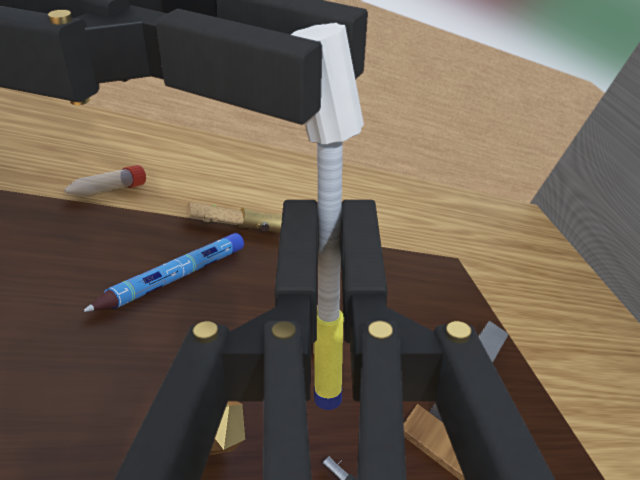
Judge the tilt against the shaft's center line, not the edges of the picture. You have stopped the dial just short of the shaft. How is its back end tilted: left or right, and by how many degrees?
Left, 12°

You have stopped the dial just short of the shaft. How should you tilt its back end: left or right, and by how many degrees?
Right, 12°

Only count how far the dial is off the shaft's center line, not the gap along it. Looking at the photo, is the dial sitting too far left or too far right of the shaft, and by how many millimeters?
Too far right, 1.3 mm
